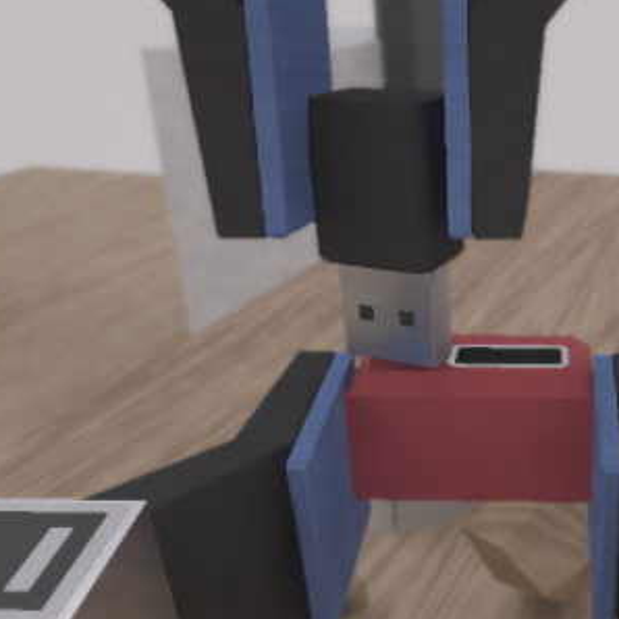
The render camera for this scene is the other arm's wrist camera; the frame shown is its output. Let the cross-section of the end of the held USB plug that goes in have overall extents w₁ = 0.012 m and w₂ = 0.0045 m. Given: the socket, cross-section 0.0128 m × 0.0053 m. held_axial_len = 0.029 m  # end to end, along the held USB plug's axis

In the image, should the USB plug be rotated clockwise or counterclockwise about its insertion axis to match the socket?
counterclockwise

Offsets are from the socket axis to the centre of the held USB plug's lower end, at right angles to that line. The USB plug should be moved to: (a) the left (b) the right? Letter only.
b

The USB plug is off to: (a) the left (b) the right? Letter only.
a

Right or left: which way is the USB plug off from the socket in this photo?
It's off to the left.

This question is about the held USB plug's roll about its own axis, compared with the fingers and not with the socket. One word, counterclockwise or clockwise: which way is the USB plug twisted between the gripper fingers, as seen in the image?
clockwise
